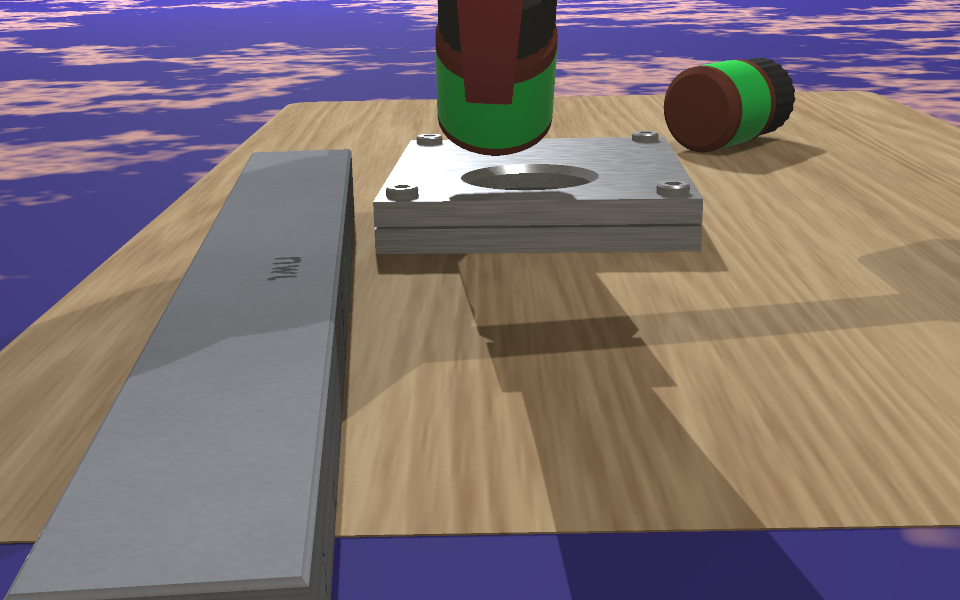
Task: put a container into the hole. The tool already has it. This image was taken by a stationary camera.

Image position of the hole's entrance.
[529, 176]
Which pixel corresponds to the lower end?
[494, 122]
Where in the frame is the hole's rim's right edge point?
[590, 175]
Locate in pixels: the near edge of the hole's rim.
[530, 188]
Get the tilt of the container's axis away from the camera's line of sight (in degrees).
48 degrees
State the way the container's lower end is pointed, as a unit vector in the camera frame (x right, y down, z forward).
[-0.01, 0.63, 0.77]
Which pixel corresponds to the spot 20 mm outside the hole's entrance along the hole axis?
[528, 86]
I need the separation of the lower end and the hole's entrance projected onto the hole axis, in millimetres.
12.3 mm
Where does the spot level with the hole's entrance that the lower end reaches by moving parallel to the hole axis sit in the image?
[495, 177]
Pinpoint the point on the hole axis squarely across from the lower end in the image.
[529, 121]
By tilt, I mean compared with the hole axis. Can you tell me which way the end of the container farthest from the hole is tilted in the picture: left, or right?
Right
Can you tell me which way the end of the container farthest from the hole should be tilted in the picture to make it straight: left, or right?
Left
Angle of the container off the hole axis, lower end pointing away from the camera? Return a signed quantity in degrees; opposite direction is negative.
34
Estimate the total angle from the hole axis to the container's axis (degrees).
34 degrees
